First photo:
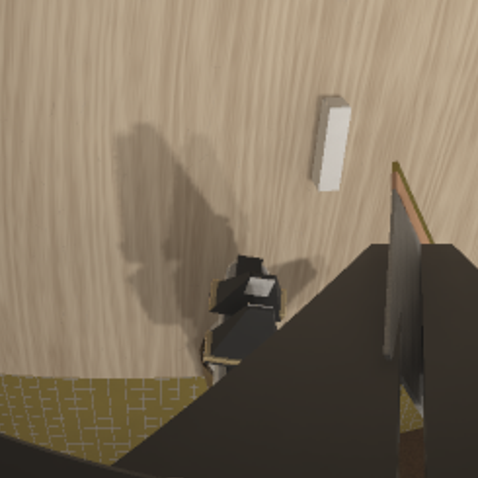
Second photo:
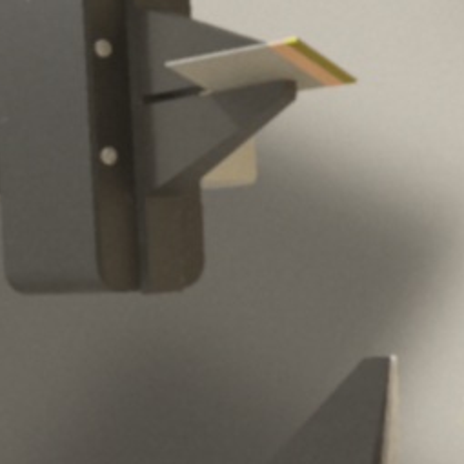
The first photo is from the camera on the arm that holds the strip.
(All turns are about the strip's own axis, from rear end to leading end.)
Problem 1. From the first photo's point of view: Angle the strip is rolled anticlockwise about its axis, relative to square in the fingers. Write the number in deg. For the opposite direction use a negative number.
20
